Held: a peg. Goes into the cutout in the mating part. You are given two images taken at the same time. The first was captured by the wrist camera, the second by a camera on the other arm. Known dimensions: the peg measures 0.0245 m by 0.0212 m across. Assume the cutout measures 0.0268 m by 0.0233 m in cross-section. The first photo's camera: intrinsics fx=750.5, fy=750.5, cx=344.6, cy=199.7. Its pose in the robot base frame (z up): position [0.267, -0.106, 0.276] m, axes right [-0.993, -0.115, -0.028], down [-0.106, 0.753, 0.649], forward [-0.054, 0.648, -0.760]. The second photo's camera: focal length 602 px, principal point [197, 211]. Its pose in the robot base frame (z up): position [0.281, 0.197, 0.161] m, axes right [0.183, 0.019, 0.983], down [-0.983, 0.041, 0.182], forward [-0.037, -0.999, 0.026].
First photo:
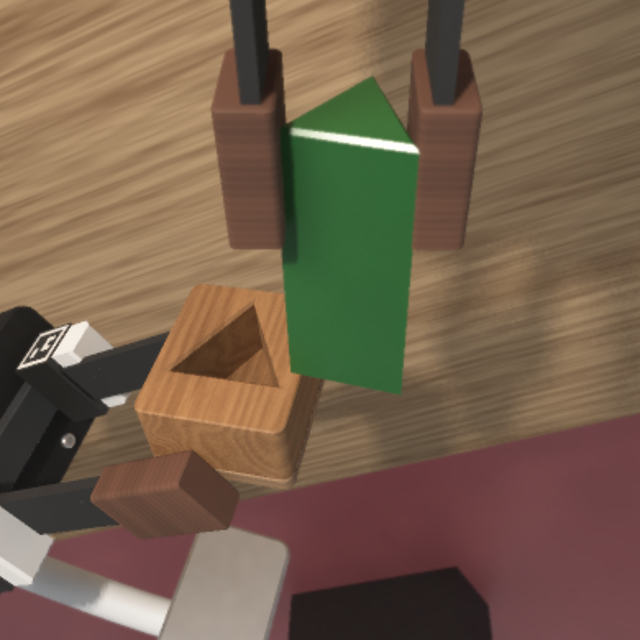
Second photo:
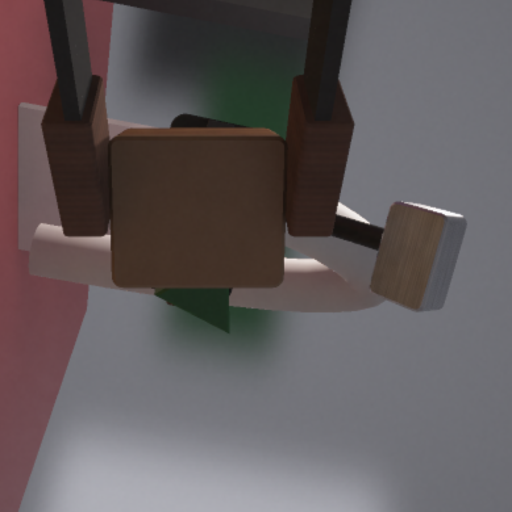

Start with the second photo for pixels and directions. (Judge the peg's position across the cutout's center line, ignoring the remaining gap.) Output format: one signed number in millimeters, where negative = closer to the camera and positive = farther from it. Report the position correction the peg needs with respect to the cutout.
-29.3
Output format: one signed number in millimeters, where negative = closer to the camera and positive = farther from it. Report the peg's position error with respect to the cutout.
29.3
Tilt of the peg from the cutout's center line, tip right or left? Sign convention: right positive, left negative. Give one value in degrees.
0
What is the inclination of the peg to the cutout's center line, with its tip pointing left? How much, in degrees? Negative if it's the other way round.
0
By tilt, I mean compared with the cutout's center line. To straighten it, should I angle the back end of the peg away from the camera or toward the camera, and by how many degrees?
Toward the camera, 3 degrees
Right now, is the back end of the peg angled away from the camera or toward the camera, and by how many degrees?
Away from the camera, 3 degrees
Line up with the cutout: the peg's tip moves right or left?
Left
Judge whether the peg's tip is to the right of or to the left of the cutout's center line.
Right
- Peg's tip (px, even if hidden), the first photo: [352, 360]
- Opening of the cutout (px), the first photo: [234, 350]
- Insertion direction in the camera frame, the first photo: [0.06, 0.77, 0.64]
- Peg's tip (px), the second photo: [203, 294]
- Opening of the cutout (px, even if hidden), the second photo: [197, 195]
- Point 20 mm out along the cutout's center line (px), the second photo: [197, 182]
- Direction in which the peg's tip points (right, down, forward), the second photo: [0.00, 0.15, -0.99]
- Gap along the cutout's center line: 4.7 mm
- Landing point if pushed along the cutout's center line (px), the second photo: [204, 300]
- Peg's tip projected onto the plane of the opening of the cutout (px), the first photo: [353, 373]
